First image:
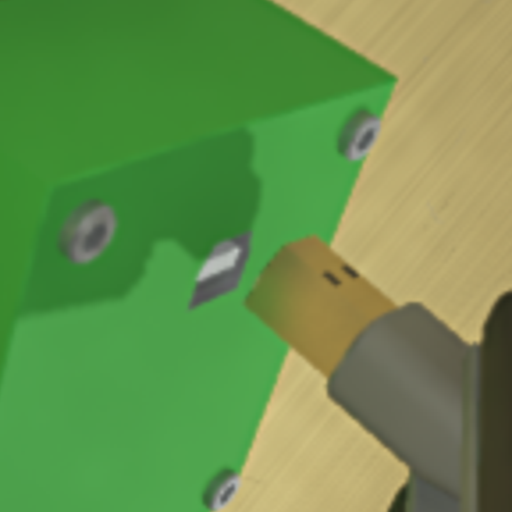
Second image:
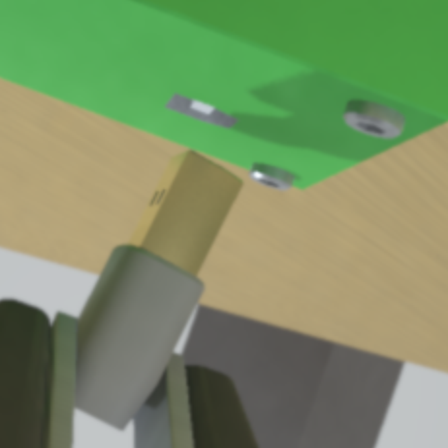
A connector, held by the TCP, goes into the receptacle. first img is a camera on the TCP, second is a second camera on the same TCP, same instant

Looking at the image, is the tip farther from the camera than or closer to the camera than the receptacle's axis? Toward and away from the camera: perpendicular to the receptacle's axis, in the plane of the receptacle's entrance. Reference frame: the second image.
farther

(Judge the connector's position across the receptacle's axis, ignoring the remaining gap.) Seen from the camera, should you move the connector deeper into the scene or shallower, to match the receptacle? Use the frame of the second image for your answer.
Shallower

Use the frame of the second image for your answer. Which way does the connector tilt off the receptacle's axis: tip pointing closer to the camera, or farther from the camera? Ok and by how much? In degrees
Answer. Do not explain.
0°

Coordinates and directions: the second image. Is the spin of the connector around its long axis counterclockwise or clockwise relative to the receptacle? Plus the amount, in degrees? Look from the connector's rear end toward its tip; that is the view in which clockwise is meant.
clockwise, 5°

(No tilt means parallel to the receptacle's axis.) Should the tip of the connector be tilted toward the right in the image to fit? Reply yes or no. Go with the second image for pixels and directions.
no
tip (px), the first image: (281, 266)
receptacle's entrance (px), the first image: (223, 269)
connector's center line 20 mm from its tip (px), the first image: (432, 399)
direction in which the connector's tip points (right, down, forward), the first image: [-0.75, -0.65, 0.15]
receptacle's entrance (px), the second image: (201, 112)
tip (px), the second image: (209, 167)
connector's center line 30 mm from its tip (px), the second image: (86, 409)
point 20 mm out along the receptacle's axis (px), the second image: (141, 284)
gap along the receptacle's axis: 0.0050 m
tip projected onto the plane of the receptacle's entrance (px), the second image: (224, 124)
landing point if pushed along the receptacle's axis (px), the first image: (242, 240)

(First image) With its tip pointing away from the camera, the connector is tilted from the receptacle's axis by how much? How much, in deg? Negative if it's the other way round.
-5

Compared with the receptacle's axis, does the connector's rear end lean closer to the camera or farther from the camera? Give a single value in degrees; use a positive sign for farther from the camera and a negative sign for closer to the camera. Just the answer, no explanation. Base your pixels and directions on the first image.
5
